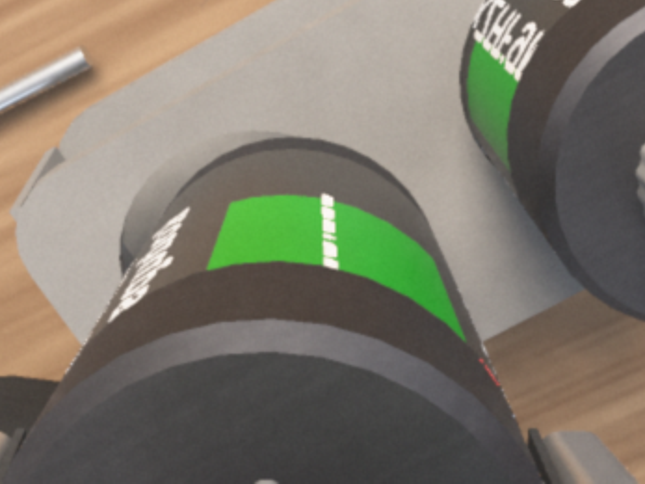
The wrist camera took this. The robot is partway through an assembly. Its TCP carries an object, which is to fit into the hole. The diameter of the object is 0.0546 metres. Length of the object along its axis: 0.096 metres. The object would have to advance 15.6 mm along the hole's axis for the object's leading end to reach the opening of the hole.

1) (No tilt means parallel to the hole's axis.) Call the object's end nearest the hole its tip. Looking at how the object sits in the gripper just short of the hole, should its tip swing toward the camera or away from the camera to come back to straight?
Its tip should swing 10° toward the camera.

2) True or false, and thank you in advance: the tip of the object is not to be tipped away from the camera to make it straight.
True

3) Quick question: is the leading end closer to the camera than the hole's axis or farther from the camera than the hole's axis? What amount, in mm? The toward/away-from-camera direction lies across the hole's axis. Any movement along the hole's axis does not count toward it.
Closer, 4 mm

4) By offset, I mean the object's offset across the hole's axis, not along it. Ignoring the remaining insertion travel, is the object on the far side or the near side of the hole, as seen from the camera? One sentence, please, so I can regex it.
It is on the near side.
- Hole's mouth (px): (254, 257)
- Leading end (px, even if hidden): (294, 278)
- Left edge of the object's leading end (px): (161, 281)
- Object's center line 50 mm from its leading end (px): (284, 420)
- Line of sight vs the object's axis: 21 deg
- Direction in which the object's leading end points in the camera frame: [0.05, -0.08, 1.00]
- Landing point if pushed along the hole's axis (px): (290, 238)
